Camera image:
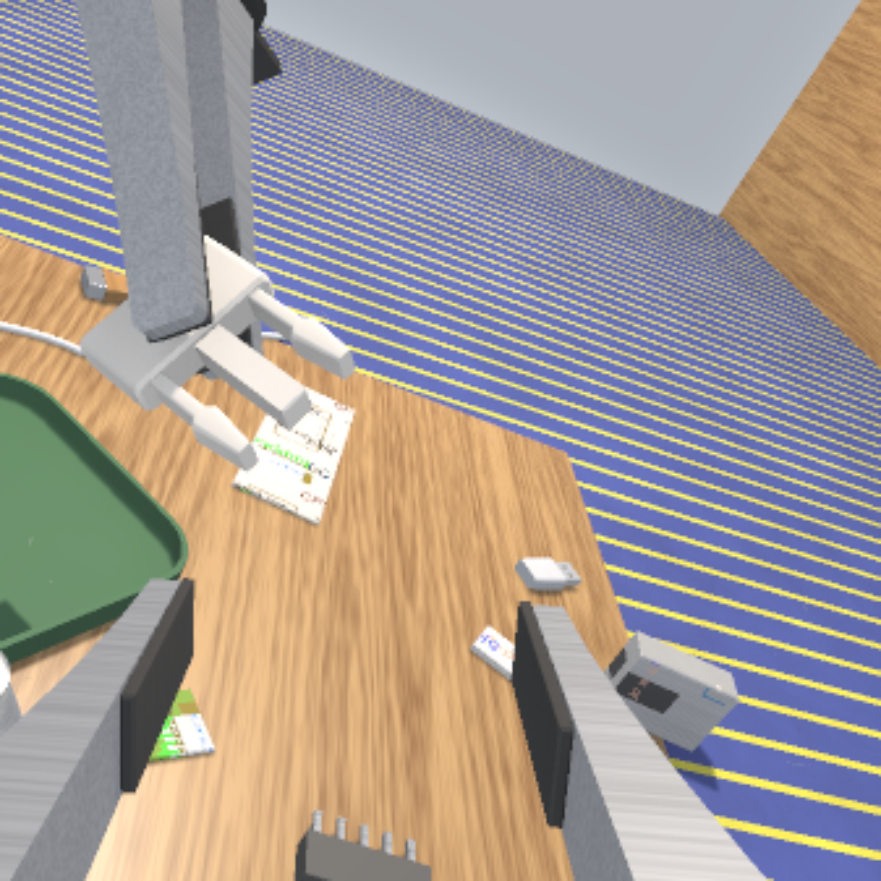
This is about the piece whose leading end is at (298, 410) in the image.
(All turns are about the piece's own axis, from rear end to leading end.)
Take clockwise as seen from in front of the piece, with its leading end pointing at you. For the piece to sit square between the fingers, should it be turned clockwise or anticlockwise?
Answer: anticlockwise
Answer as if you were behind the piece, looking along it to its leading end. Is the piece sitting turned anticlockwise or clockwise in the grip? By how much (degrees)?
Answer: 18 degrees anticlockwise
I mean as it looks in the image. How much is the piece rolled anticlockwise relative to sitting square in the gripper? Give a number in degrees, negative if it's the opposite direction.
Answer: -18
